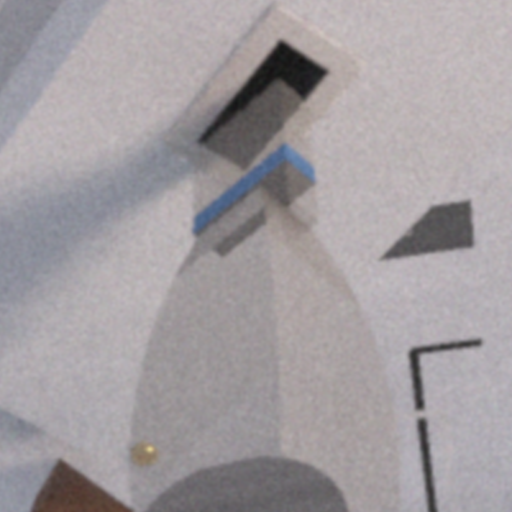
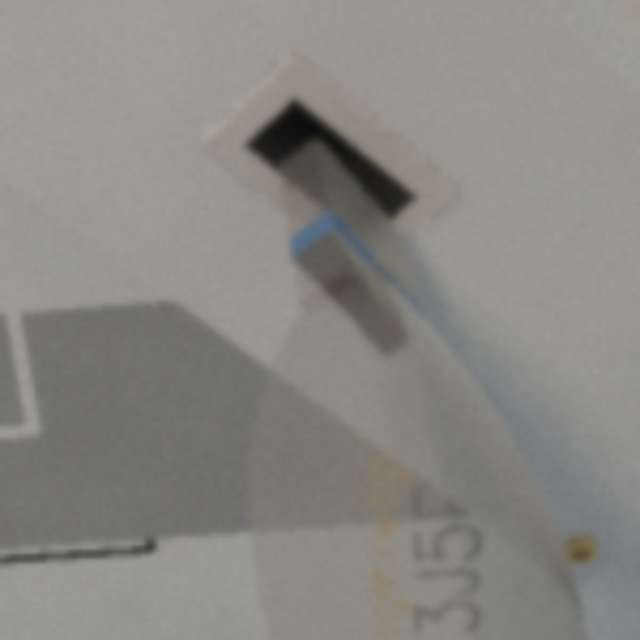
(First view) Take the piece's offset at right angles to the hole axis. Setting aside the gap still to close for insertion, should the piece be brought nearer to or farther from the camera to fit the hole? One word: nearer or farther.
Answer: nearer
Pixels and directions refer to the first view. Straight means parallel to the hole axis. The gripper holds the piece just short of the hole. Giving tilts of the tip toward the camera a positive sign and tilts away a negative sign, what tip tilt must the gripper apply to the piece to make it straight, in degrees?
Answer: -2.5°
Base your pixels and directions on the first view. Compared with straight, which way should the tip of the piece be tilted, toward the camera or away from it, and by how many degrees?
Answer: Away from the camera, 2.5°
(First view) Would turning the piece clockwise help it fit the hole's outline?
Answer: No.
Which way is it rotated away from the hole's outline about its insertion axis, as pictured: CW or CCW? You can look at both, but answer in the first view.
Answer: CW
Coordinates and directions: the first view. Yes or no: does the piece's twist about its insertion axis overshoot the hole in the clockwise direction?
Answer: Yes
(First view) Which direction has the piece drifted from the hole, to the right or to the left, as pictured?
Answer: It has drifted to the left.
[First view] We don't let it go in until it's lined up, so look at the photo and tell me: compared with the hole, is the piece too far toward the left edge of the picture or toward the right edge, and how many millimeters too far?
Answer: Toward the left edge, 2 mm
